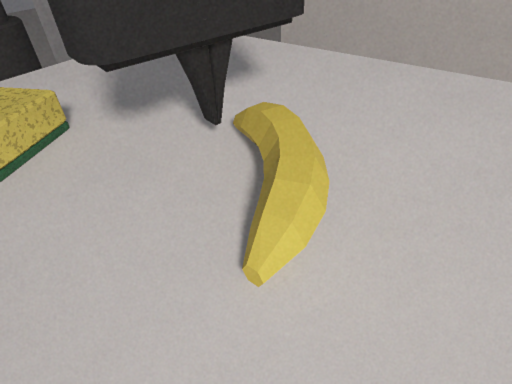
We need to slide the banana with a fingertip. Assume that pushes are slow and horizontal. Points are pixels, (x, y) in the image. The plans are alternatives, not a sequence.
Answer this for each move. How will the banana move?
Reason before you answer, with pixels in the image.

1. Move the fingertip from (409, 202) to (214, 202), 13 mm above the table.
Center of mass: (282, 161)
Looking along the push, its line passes 35 mm left of the center of mass.
Pushing on the left turns it clockwise.
Answer: It slides, and turns clockwise by about 45° (seen from above).

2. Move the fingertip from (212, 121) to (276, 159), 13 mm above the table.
Center of mass: (282, 161)
The line of the push goes through the center of mass.
The fingertip meets that side 70° from head-on, so it slides along it, and the force ends up left of the center of mass.
That turns it clockwise.
Answer: It slides, and turns clockwise by about 10° (seen from above).

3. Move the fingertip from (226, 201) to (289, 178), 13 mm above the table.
Center of mass: (282, 161)
Looking along the push, its line passes 15 mm right of the center of mass.
Pushing on the right turns it counterclockwise.
Answer: It slides, and turns counterclockwise by about 20° (seen from above).

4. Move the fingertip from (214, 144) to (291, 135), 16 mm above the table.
Center of mass: (282, 161)
Looking along the push, its line passes 24 mm left of the center of mass.
Pushing on the left turns it clockwise.
Answer: It slides, and turns clockwise by about 25° (seen from above).
